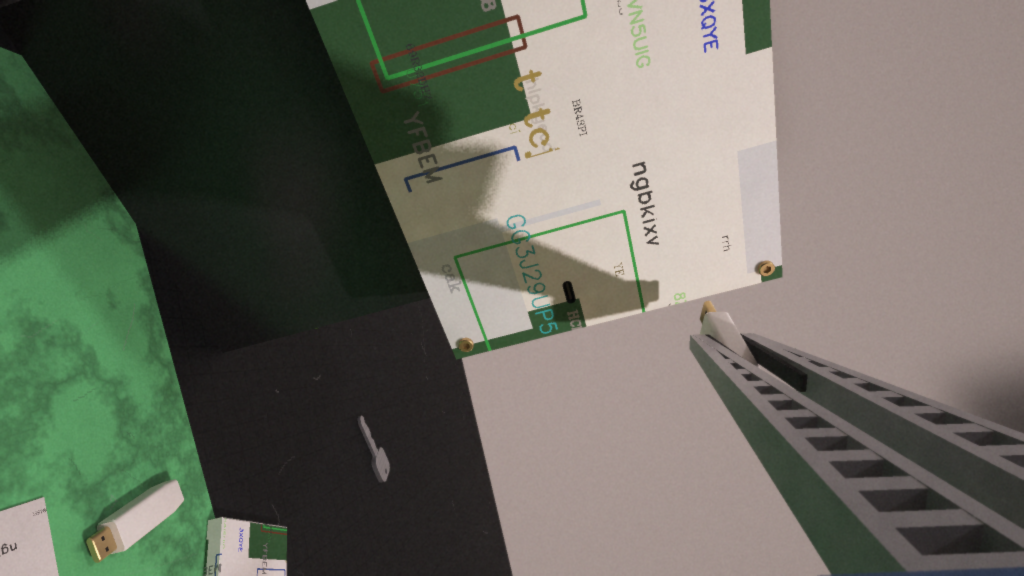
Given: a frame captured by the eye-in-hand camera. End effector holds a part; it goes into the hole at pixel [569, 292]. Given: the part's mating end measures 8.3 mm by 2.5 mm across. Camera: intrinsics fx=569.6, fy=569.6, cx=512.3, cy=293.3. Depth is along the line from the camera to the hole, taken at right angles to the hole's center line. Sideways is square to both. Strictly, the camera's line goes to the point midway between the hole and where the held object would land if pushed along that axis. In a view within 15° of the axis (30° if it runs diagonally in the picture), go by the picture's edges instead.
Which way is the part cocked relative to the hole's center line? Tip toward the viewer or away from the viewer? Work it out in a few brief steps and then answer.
If it were straight, the part would be seen about 38° from end-on
It's seen about 44° from end-on
Its rear end leans 44 - 38 = 6° away from the viewer, so its tip points toward the viewer
=> toward
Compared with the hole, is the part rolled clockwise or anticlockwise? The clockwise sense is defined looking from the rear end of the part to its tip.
clockwise
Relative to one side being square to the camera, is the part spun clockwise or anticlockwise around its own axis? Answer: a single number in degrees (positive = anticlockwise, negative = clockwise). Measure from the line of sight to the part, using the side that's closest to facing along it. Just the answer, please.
-32
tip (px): (705, 310)
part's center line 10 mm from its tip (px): (716, 331)
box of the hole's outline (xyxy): [562, 280, 575, 303]
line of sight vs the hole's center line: 31°
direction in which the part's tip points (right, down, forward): [-0.07, -0.60, 0.80]
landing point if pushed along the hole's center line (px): (691, 287)
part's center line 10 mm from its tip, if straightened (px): (716, 328)
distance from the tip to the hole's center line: 41.3 mm
